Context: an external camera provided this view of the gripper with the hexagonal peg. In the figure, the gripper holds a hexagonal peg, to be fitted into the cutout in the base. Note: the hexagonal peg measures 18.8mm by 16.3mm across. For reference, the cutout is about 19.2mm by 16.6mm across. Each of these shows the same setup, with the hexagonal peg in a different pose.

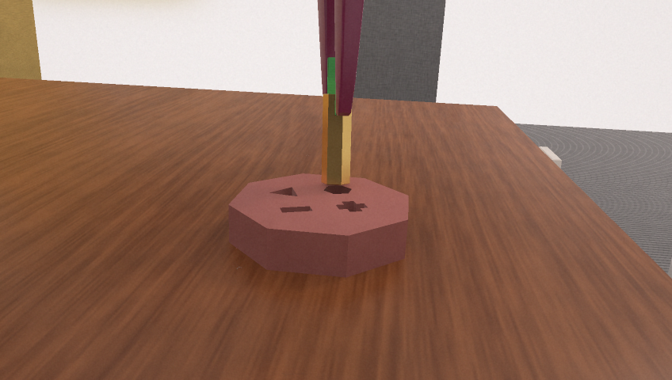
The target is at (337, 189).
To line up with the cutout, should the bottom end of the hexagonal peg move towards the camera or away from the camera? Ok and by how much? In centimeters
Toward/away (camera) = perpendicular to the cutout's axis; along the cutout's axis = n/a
Towards, 0.5 cm
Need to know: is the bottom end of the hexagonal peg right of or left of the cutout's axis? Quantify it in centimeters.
Left, 0.2 cm
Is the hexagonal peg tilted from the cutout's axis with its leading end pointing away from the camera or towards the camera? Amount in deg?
Towards, 9°
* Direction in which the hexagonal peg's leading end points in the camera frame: [-0.02, 0.99, 0.17]

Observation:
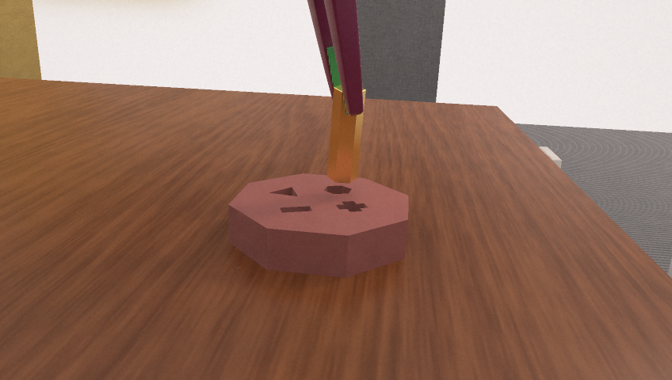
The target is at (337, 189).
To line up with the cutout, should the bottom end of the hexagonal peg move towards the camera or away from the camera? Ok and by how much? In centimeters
Away, 0.9 cm
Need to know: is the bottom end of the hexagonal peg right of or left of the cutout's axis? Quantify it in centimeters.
Right, 0.2 cm
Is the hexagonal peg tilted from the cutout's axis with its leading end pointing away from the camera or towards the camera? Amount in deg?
Away, 8°
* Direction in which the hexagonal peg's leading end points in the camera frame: [-0.08, 0.89, 0.44]

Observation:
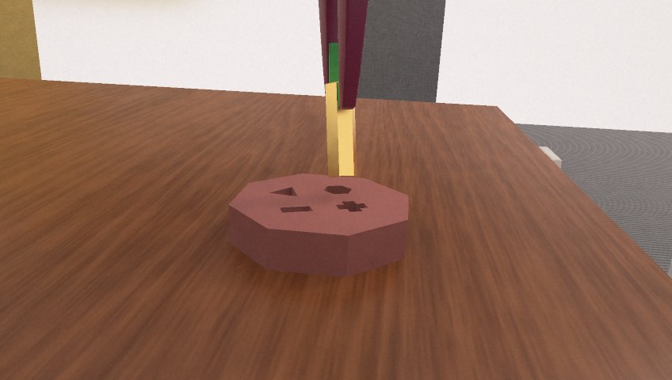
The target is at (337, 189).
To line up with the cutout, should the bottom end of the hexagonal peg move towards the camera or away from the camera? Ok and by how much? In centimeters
Away, 1.2 cm
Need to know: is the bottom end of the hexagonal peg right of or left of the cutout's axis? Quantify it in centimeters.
Right, 0.3 cm
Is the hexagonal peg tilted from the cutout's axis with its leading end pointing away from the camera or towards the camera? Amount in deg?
Towards, 17°
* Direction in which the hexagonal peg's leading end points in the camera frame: [0.03, 1.00, 0.02]

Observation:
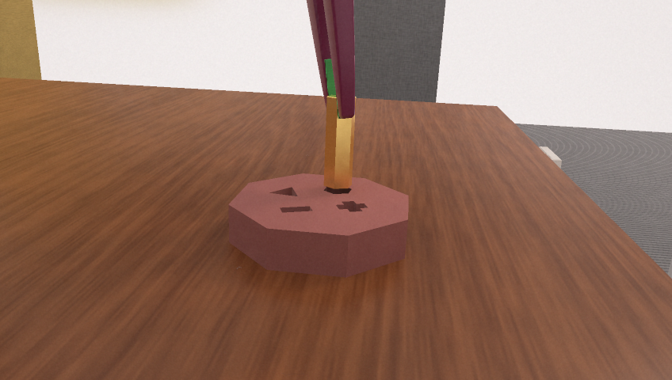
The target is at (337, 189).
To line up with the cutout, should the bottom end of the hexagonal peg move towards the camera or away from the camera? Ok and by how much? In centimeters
0.0 cm
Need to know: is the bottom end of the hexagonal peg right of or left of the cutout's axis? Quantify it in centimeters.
0.0 cm
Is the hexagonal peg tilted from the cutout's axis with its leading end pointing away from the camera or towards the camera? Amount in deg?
Towards, 2°
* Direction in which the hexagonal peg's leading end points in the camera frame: [-0.04, 0.96, 0.27]

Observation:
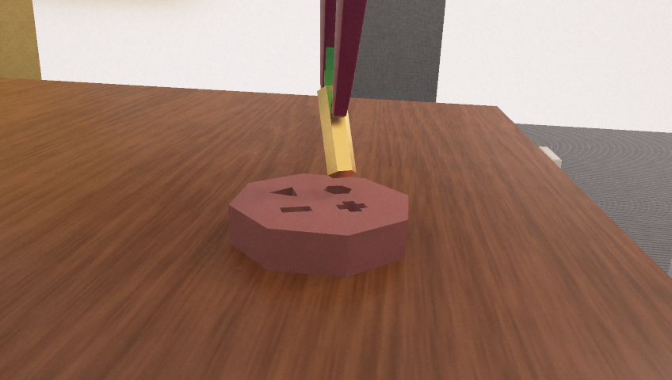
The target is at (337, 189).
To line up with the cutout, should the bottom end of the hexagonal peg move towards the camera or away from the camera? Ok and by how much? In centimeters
Away, 0.6 cm
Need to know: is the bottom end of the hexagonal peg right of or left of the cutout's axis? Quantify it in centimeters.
Right, 0.2 cm
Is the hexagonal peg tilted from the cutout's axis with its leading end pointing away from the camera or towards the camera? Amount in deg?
Towards, 31°
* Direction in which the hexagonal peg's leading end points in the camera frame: [0.13, 0.97, -0.22]
